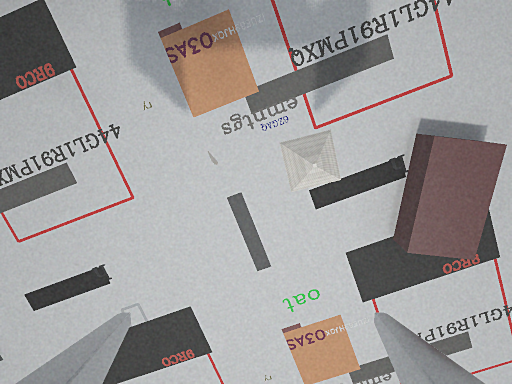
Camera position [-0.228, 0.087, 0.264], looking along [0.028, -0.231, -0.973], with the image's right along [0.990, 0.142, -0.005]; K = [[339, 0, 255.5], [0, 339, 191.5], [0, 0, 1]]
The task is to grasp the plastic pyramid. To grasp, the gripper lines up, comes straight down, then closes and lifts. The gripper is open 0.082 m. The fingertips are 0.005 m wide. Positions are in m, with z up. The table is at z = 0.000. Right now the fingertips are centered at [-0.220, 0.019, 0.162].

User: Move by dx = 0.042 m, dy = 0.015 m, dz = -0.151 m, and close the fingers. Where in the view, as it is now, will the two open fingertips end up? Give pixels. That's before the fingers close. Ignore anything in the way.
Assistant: [258, 190] and [366, 190]

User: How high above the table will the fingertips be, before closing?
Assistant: 0.011 m

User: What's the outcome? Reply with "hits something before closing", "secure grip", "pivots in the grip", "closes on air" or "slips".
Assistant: closes on air

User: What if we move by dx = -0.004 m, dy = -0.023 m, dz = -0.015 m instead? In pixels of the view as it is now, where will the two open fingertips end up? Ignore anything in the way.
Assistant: [131, 345] and [339, 345]

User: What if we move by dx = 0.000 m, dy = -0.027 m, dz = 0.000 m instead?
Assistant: [126, 383] and [357, 383]

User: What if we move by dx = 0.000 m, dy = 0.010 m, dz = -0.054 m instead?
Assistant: [172, 233] and [341, 233]

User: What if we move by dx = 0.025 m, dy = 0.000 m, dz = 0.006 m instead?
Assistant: [201, 338] and [456, 338]

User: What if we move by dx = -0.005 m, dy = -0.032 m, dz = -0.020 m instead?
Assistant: [131, 354] and [328, 354]

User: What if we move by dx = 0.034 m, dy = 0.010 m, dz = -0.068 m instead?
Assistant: [243, 232] and [399, 232]
